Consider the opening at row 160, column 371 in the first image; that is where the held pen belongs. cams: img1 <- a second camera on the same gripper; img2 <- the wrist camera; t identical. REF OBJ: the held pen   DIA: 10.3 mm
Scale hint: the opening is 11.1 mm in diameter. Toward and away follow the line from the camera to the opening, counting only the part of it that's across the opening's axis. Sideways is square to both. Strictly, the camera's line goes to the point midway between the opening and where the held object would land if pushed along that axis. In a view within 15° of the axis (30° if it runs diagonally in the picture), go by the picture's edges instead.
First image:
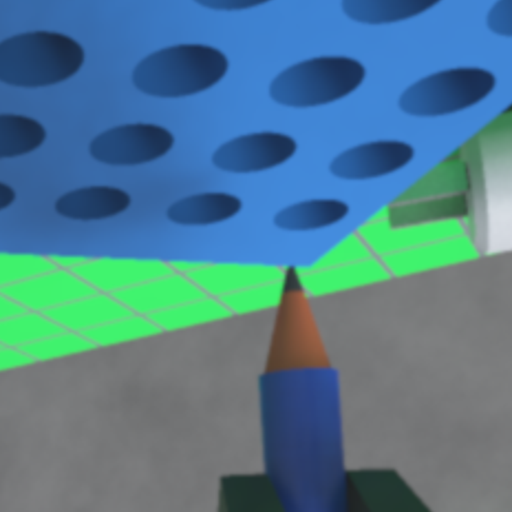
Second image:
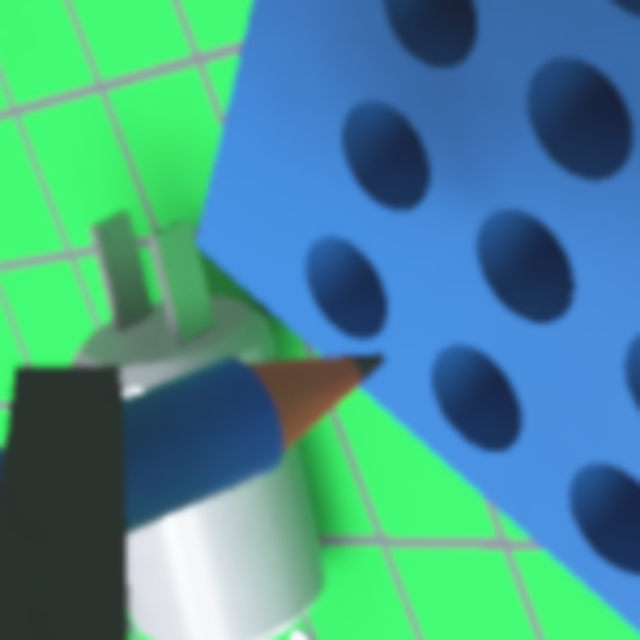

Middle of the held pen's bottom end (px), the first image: (290, 267)
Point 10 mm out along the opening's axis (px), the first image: (379, 228)
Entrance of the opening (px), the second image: (476, 398)
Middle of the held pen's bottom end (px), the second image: (381, 358)
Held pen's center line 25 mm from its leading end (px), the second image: (138, 460)
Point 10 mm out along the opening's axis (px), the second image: (404, 444)
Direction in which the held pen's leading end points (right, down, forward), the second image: [0.84, -0.27, 0.47]
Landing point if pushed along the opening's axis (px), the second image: (494, 290)
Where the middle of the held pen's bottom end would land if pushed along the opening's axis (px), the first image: (279, 162)

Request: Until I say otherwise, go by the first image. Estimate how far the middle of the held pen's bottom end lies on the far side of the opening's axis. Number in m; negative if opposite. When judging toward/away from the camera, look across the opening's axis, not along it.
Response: -0.0048

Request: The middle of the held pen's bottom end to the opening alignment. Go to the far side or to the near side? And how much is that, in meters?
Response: Far side, 0.0048 m

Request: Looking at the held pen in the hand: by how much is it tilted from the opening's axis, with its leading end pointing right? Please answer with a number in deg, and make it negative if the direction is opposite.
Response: +2.7

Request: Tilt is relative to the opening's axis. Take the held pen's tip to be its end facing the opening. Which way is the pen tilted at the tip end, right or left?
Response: Right

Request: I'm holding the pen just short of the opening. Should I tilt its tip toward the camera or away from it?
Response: Away from the camera.

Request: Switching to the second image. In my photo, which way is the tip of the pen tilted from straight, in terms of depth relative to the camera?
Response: Toward the camera

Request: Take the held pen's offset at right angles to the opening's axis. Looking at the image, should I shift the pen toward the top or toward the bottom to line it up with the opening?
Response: Shift it toward the bottom of the image.
